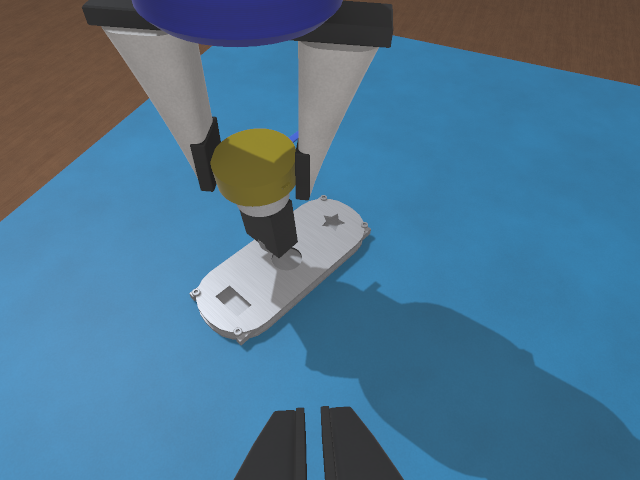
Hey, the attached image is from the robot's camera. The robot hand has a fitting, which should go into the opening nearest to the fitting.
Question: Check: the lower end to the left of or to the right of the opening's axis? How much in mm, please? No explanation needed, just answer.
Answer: 6.6 mm left

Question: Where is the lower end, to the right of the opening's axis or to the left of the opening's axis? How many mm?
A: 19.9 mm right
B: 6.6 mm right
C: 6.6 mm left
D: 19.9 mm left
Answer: C

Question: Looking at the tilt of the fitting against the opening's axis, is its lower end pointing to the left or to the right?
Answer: right

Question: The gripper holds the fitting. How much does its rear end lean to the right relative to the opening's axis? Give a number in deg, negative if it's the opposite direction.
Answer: -5

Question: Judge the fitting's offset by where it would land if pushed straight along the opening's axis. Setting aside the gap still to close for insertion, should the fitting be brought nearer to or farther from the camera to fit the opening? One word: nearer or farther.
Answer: nearer

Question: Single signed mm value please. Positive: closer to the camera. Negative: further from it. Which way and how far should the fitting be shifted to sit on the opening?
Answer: 3.1

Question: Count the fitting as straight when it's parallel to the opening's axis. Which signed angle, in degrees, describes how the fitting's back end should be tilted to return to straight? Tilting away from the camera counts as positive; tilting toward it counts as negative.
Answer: +3°

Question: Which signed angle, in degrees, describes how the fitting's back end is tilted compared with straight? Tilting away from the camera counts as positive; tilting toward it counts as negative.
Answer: -3°

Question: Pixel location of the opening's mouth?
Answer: [286, 258]

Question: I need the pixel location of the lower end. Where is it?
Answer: [273, 244]

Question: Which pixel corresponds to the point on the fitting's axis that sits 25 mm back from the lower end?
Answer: [266, 212]

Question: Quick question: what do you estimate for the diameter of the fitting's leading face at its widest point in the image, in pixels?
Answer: 22

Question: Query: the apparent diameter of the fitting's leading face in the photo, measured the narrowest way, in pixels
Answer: 17

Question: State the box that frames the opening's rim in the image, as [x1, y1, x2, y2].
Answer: [271, 246, 302, 270]

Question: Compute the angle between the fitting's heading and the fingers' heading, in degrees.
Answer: 6

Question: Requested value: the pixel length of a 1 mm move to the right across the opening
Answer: 1.9

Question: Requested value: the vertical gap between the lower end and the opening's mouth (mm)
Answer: 8.4

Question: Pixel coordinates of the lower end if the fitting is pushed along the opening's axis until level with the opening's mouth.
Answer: [274, 254]

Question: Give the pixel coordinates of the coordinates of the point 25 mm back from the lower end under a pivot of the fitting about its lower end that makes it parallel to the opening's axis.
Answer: [270, 210]
